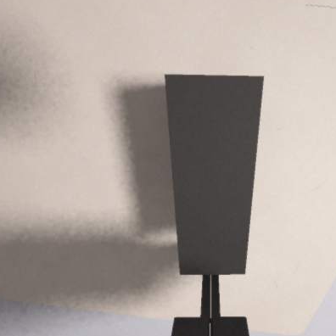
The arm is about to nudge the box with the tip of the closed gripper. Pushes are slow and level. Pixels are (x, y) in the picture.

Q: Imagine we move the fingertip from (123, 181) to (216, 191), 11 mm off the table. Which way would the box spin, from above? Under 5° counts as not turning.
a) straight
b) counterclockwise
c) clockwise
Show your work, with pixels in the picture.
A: In the picture, it goes mostly right.
The center of mass is at (213, 176). Projected to the push's height, it's at (212, 168).
The push's line passes below the center of mass.
Pushing right, below the center of mass, turns it counterclockwise.
Answer: b
